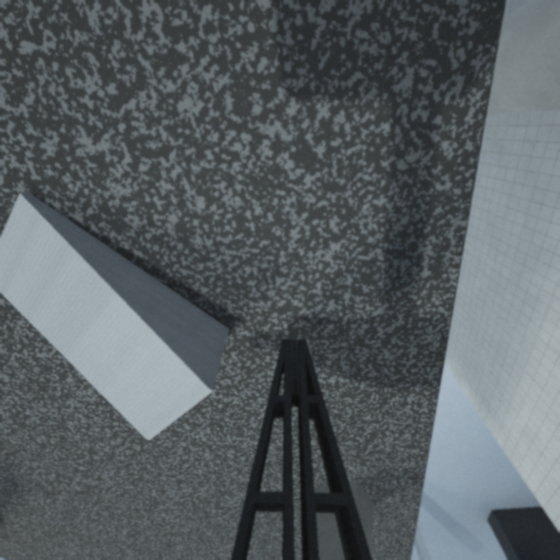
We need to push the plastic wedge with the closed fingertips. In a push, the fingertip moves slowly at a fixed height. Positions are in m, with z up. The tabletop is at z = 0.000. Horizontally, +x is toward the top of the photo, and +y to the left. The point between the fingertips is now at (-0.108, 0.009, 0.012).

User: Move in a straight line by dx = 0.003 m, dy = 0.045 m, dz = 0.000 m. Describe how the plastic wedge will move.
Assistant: It slides along with almost no turn.

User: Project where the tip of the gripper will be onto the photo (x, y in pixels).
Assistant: (196, 342)

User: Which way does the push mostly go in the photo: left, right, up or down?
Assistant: left

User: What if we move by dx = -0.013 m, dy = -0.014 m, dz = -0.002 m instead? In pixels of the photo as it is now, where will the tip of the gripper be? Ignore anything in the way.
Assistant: (320, 363)

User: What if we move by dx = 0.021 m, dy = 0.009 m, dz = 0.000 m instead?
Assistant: (272, 310)

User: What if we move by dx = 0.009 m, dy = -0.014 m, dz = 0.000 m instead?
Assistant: (325, 333)
